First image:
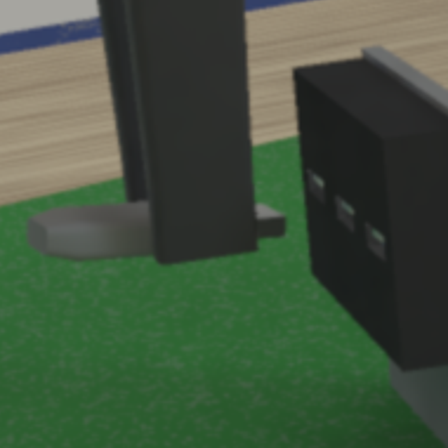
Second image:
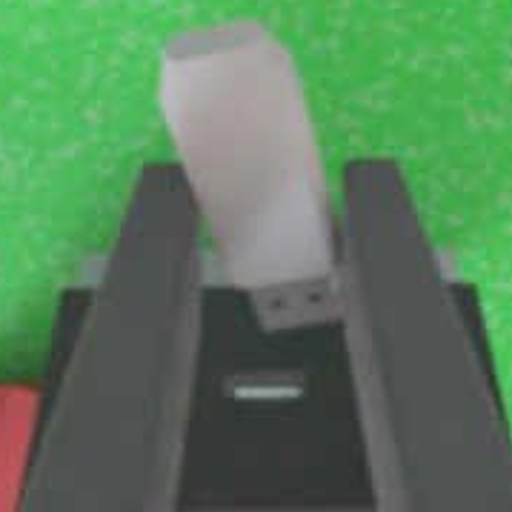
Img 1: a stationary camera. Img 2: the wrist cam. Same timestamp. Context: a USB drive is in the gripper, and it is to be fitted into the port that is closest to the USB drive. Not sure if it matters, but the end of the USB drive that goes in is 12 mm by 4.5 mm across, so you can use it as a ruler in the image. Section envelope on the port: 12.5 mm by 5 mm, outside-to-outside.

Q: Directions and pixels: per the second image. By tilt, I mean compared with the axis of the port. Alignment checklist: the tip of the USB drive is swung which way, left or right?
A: right
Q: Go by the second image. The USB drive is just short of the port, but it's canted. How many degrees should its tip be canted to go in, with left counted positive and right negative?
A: +12.1°
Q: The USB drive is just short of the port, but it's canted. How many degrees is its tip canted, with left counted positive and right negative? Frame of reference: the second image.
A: -12.1°
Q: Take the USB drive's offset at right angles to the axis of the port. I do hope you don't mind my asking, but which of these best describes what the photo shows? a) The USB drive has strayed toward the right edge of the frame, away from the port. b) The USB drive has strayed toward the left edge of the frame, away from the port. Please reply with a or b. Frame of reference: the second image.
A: a
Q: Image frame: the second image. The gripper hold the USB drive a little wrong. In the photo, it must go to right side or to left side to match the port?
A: Left side
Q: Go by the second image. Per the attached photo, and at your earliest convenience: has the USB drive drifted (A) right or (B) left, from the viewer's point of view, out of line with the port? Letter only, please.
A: A
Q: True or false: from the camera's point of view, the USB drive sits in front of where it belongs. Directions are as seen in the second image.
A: False
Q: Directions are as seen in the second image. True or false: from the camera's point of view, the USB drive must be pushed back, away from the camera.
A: False
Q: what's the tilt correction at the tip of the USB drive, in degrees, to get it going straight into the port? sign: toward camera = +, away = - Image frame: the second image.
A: +8.3°
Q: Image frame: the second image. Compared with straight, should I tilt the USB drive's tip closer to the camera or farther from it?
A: Closer to the camera.
